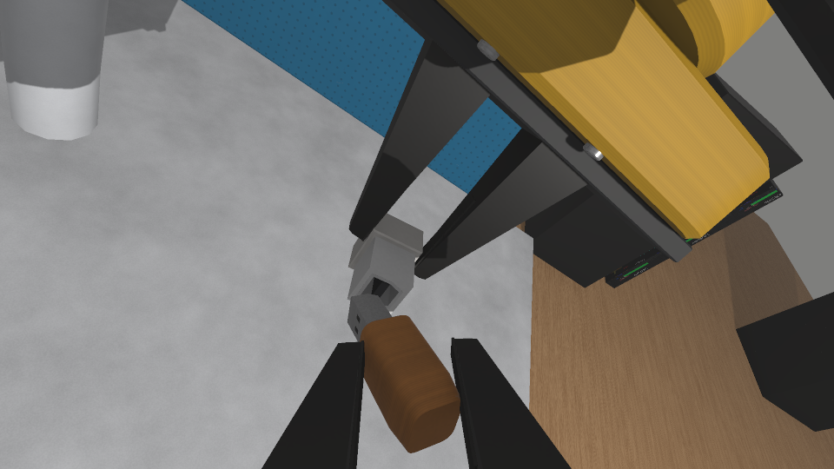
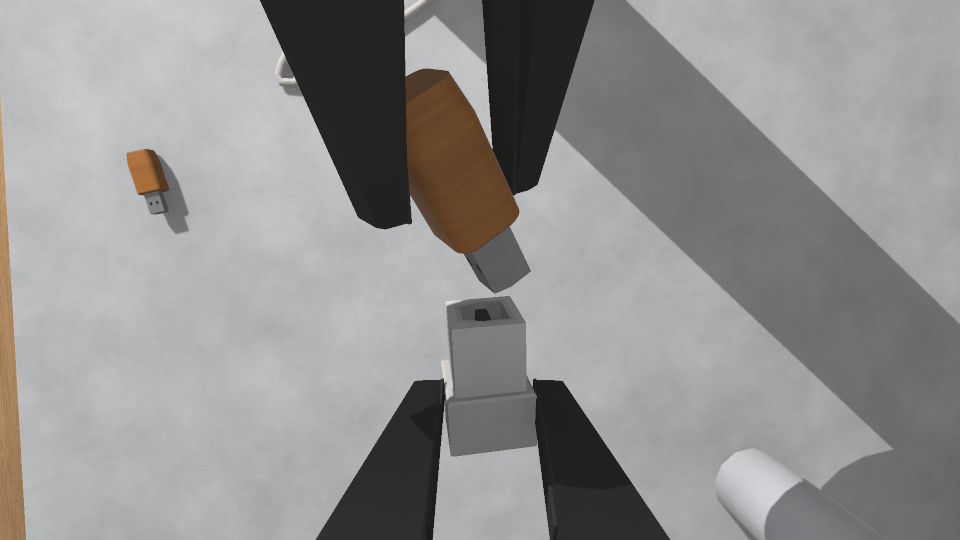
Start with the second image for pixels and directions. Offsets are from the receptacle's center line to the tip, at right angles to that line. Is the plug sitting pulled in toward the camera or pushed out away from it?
Pushed out away from the camera, 1.0 mm.
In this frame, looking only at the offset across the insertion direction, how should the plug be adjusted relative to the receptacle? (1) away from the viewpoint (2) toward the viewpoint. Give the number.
2
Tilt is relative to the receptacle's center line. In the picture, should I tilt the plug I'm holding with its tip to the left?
Yes
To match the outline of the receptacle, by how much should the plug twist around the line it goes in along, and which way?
Clockwise, 18°.
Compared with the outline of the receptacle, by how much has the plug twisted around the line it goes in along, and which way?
Anticlockwise, 18°.
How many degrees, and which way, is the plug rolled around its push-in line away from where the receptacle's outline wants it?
18° counterclockwise.
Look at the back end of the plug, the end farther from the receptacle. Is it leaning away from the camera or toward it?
Toward it
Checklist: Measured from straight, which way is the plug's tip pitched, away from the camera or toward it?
The tip is pitched 22° away from the camera.
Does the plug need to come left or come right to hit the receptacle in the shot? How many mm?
Left, 3.8 mm
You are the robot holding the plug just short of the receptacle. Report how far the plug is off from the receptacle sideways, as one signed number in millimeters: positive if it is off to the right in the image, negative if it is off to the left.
+3.8 mm
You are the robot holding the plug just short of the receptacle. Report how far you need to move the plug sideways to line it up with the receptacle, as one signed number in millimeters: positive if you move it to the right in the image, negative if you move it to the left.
-3.8 mm
